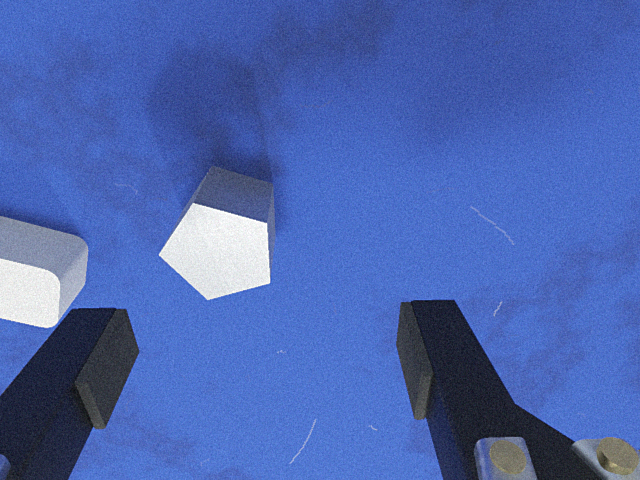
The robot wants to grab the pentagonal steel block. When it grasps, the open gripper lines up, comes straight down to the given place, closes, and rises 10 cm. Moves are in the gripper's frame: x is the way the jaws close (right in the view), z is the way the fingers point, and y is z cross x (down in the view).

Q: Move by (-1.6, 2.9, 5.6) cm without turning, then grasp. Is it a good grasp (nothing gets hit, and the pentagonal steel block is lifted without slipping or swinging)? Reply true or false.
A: false

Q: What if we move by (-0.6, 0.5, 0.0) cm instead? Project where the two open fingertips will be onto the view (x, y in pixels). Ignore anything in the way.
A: (114, 347) and (371, 340)

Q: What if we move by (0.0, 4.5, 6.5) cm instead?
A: (215, 301) and (358, 297)

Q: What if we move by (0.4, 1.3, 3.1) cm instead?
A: (193, 290) and (387, 286)

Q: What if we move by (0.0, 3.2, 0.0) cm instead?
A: (162, 423) and (387, 417)
